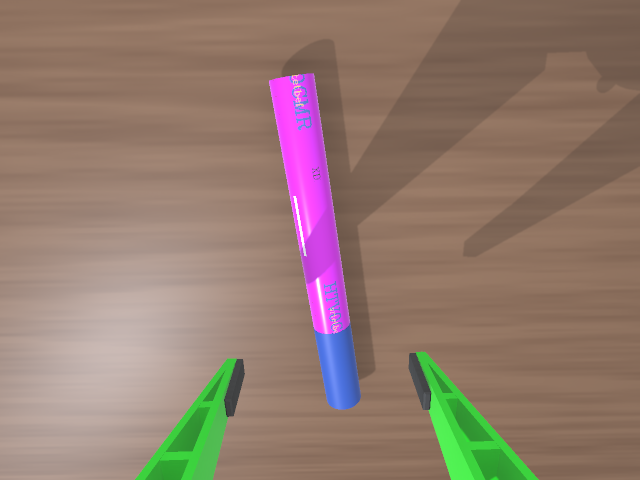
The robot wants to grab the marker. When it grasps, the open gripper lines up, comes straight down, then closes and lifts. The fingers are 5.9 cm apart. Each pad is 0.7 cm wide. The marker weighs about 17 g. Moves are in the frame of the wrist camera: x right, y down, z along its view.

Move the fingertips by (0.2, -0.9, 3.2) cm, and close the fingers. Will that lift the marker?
Yes.

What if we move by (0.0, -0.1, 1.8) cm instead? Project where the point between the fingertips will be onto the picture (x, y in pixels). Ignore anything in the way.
(324, 347)

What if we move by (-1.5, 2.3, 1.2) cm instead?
(286, 411)

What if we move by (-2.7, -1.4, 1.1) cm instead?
(256, 317)

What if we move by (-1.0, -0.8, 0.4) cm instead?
(300, 339)
